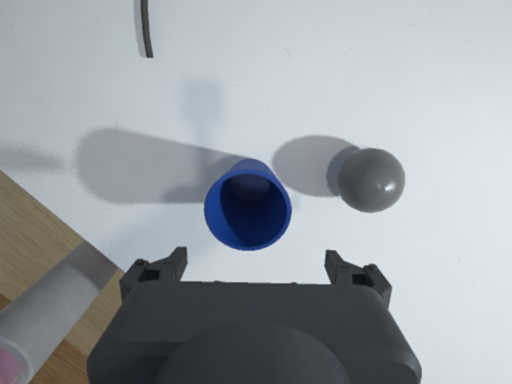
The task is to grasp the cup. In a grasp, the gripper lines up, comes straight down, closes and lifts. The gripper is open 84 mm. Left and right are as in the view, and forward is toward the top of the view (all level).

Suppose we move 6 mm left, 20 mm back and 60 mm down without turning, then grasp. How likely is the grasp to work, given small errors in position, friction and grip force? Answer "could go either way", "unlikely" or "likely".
could go either way
